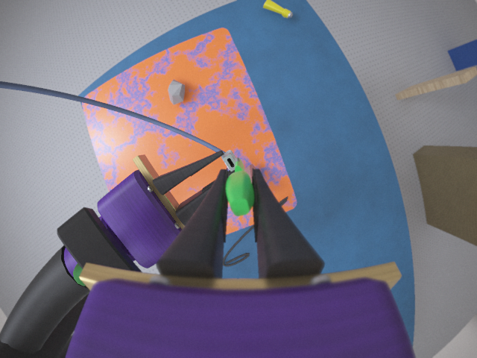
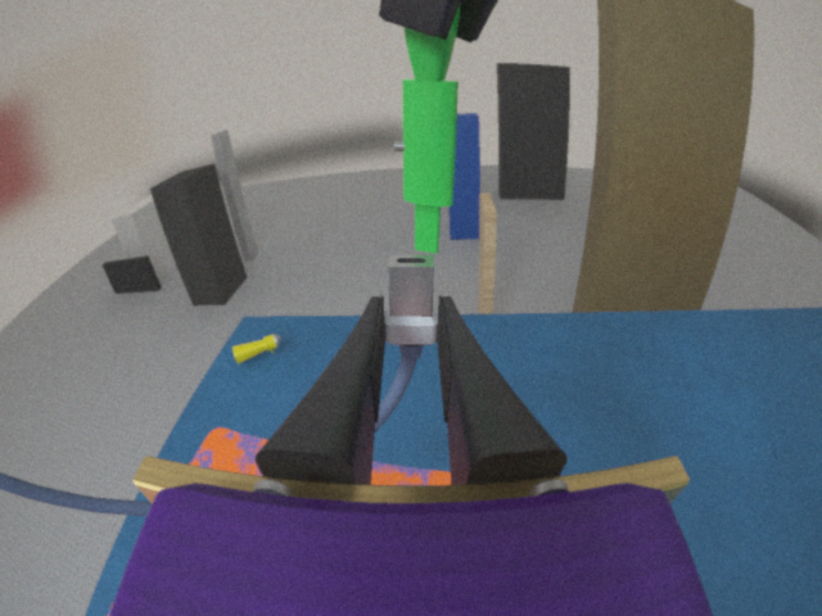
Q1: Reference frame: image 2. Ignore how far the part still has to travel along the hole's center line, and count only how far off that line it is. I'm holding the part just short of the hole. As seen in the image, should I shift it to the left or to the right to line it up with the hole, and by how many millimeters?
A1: To the left, 3.8 mm

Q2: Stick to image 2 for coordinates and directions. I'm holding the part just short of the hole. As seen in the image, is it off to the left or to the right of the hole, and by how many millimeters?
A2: To the right, 3.8 mm

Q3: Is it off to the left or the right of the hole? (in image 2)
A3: right

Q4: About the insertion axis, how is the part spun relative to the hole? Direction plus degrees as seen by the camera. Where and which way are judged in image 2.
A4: CW 17°

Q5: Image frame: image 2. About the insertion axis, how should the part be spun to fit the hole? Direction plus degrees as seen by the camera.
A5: CCW 17°

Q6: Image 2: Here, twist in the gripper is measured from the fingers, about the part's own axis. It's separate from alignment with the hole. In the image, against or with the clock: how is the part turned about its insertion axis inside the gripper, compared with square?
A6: against the clock

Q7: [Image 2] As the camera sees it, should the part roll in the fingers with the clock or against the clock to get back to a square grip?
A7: with the clock

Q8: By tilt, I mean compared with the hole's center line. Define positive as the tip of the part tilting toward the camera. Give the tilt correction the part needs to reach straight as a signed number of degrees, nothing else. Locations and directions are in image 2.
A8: 4

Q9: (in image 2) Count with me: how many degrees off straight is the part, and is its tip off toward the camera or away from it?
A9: 4 degrees, away from the camera.

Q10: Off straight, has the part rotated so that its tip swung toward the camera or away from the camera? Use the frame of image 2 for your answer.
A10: Away from the camera

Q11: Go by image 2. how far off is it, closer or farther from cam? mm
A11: farther, 5.1 mm

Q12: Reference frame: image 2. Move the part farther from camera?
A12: No
